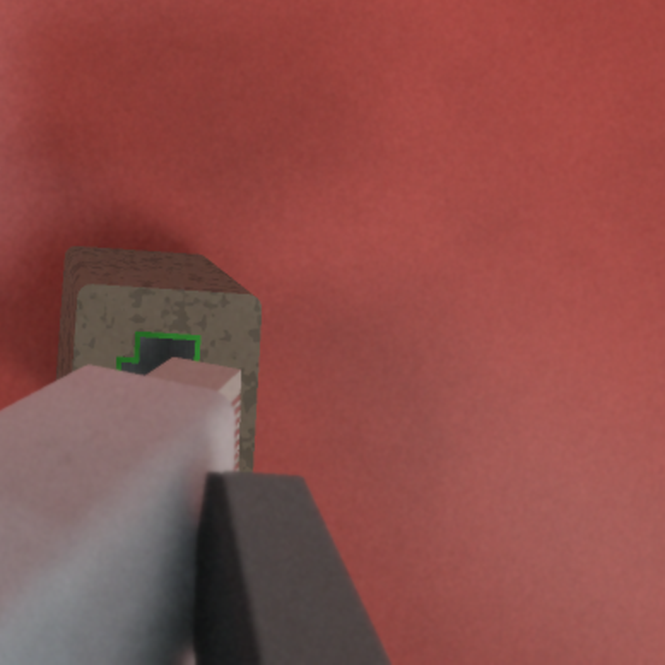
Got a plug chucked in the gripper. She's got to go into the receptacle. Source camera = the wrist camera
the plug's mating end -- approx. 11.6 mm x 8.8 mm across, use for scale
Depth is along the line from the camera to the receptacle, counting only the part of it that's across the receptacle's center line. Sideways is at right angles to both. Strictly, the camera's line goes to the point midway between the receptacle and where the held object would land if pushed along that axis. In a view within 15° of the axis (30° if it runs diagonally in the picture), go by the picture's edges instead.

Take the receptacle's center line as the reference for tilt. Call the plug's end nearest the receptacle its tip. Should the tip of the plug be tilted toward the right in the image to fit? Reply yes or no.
no
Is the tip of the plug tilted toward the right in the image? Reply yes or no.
yes
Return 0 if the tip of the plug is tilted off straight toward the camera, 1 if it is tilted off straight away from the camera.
1
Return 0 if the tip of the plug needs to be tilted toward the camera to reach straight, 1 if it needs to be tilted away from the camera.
0
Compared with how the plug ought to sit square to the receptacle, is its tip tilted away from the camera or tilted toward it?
Away from the camera
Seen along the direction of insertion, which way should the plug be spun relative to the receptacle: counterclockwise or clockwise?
It should be spun clockwise.
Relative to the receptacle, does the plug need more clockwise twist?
Yes.
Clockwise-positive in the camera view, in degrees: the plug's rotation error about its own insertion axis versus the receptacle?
-2°
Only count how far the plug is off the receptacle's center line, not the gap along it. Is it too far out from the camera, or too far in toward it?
Too far in toward the camera, 5 mm.
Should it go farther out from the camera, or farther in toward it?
Farther out from the camera, 5 mm.
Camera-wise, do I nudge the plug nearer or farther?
farther
